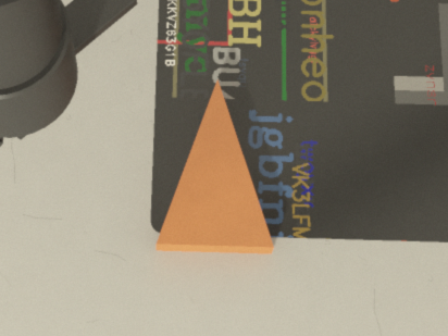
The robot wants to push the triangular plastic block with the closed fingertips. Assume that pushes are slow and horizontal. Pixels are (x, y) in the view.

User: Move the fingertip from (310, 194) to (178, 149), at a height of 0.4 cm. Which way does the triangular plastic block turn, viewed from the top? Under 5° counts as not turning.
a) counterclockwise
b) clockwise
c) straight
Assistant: a
